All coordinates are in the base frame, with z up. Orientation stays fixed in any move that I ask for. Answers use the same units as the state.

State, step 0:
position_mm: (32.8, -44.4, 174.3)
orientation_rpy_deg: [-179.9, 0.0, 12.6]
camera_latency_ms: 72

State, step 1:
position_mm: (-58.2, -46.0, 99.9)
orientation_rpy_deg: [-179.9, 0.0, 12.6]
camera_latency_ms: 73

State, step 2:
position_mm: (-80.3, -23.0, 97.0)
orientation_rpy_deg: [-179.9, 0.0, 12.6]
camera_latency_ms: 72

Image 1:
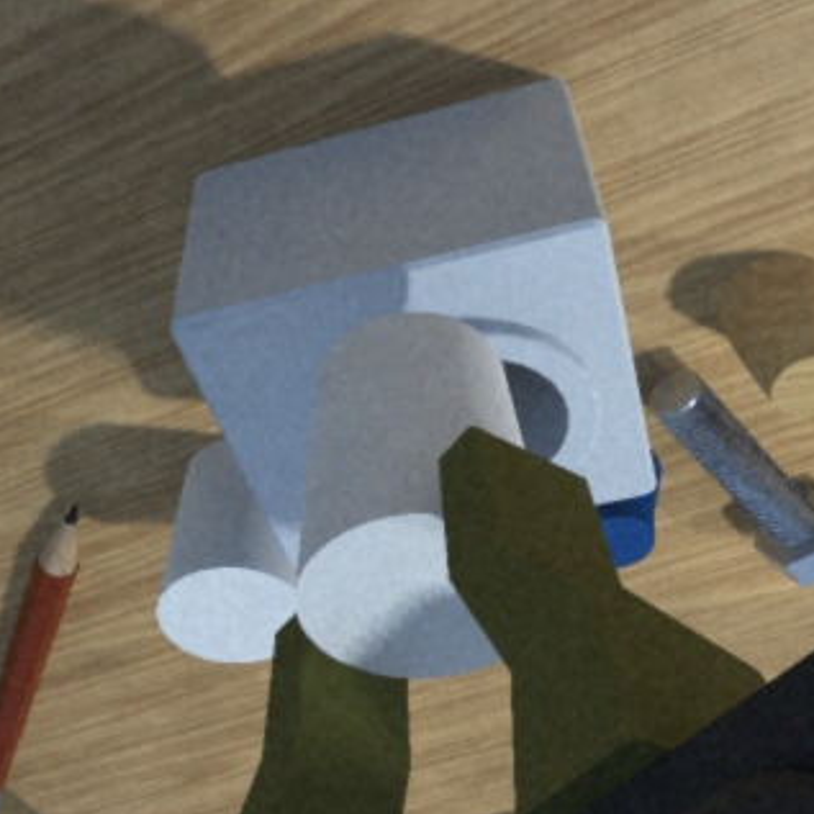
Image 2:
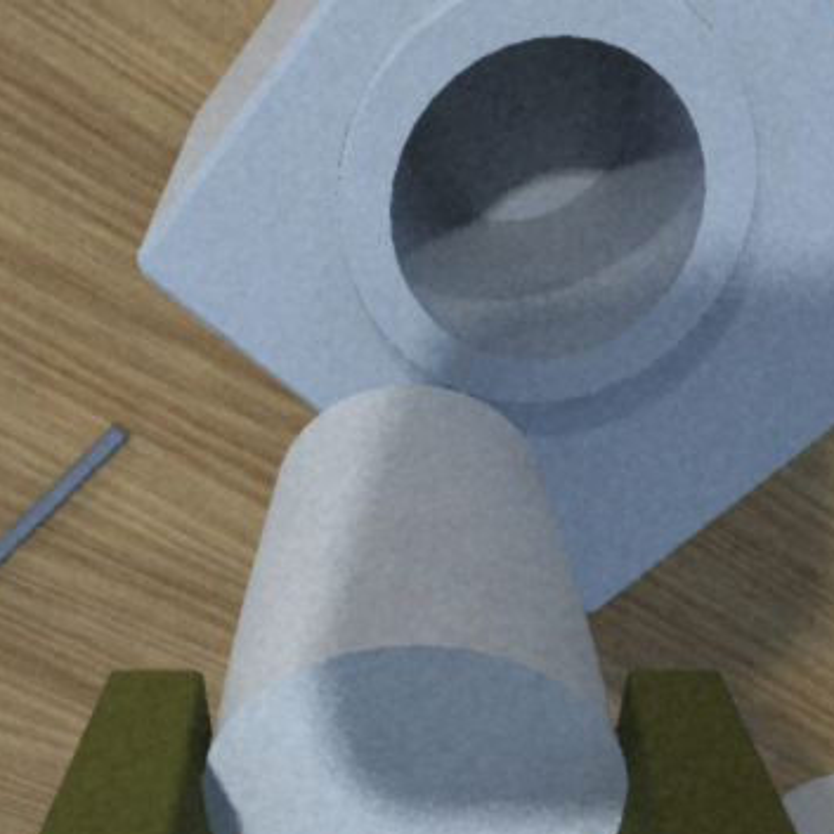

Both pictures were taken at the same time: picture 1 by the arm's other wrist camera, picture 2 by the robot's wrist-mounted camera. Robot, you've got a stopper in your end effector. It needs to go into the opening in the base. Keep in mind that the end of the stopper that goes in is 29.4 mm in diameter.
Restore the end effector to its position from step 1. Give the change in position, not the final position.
(22.1, -23.0, 2.9)
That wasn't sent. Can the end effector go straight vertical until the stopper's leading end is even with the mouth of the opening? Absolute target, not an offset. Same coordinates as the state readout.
(-80.3, -23.0, 81.5)
